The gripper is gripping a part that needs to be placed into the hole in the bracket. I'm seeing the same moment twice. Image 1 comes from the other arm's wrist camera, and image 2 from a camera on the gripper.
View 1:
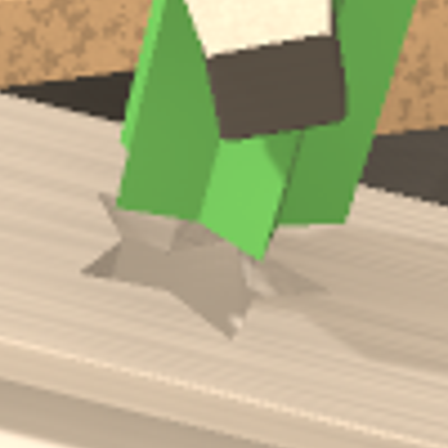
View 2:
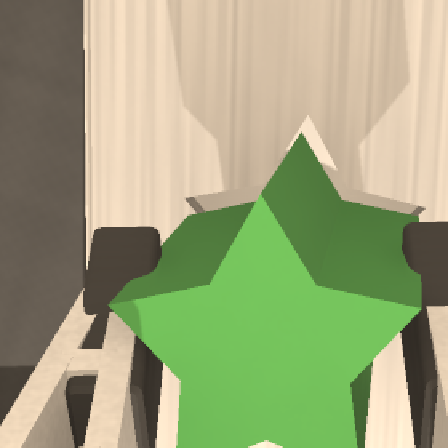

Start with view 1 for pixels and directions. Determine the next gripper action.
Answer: Swing the part's rear end 3° to the near side, pivoting on its leading end. Roll it 3° clockwise, as seen from its rear end. Then slide it straight in.
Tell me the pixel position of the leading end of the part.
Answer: (219, 195)
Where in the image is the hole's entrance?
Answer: (196, 258)
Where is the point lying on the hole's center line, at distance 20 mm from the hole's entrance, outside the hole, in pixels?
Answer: (244, 99)
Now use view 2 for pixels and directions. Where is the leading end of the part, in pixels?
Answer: (303, 252)
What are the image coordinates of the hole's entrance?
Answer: (303, 241)
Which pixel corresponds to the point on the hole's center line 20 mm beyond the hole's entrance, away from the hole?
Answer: (298, 279)
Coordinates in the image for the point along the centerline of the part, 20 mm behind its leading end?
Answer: (286, 297)
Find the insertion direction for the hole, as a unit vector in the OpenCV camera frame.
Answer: [0.02, -0.25, 0.97]
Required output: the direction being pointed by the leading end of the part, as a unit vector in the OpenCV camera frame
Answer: [0.08, -0.26, 0.96]
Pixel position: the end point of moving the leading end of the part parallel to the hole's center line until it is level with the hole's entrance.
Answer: (305, 238)
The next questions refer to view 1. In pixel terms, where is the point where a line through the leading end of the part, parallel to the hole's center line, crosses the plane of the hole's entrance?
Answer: (200, 260)
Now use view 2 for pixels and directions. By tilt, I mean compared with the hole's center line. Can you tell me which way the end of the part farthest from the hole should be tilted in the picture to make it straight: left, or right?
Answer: Right
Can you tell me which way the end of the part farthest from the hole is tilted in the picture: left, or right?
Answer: Left
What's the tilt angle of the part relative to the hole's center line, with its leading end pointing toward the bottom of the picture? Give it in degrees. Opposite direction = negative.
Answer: -1
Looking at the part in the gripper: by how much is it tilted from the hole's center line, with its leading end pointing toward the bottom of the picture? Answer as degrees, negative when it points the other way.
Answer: -1
